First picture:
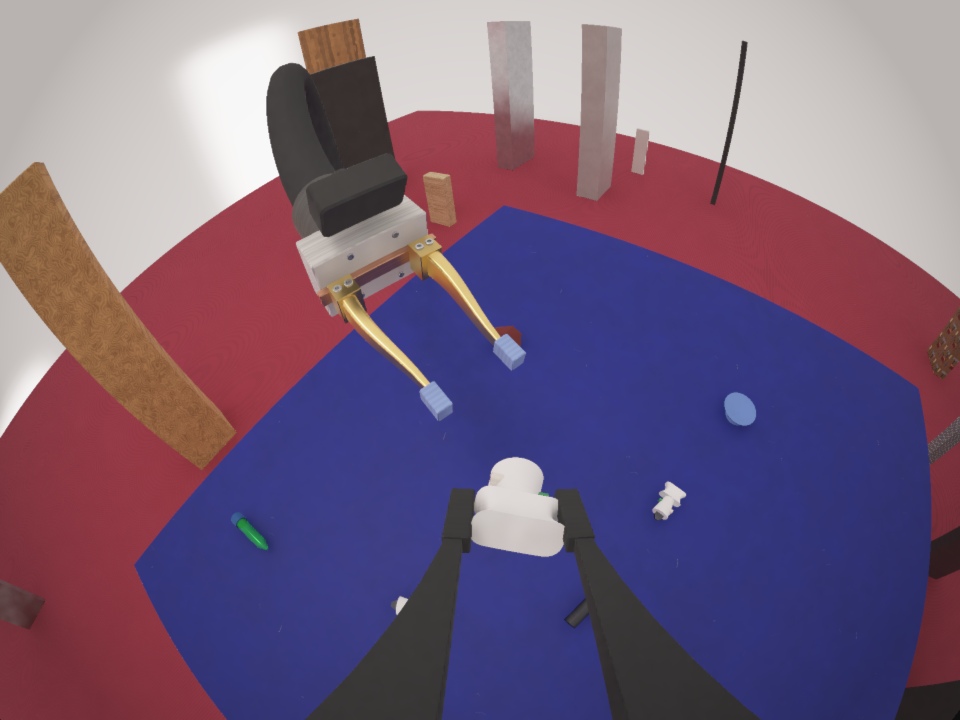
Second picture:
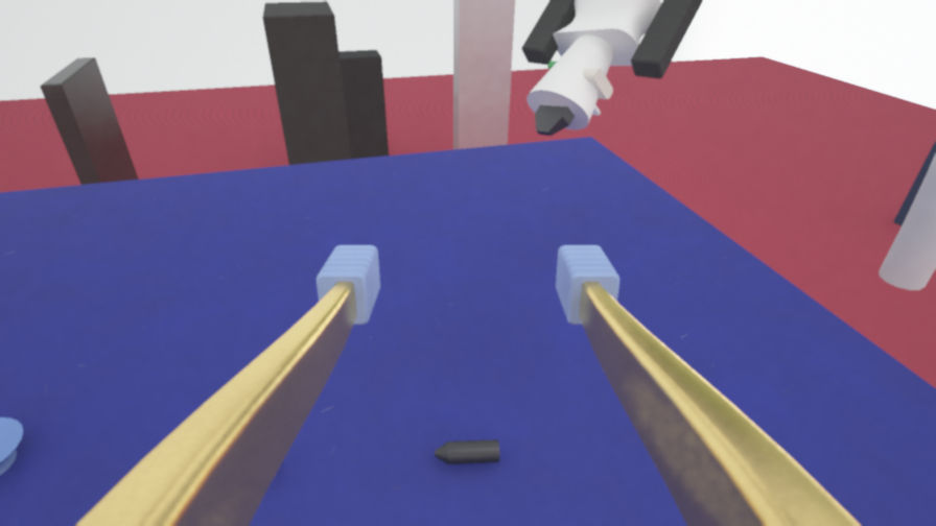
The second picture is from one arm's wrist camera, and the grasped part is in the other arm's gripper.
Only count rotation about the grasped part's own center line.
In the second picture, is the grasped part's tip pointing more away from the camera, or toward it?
toward
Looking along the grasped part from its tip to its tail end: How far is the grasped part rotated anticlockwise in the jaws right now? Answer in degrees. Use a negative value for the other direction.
11.9
